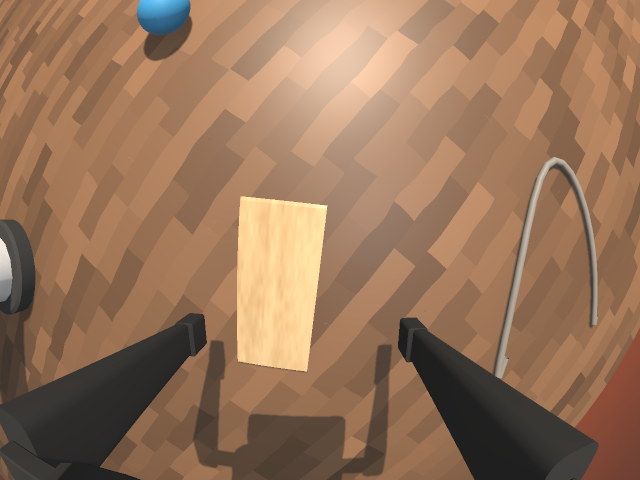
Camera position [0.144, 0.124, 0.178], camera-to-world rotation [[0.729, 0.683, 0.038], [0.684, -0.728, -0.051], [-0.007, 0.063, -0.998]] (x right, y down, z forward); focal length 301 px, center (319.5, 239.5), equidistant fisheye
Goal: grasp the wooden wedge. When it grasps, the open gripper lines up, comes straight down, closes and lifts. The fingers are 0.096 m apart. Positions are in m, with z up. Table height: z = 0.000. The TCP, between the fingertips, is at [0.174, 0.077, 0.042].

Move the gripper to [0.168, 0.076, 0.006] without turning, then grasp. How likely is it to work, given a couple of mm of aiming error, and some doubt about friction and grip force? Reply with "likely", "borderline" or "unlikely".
likely

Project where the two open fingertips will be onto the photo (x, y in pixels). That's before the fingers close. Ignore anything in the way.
[220, 304] and [377, 307]

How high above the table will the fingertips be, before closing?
0.006 m

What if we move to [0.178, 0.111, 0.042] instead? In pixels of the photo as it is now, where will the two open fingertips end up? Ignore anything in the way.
[253, 289] and [451, 288]
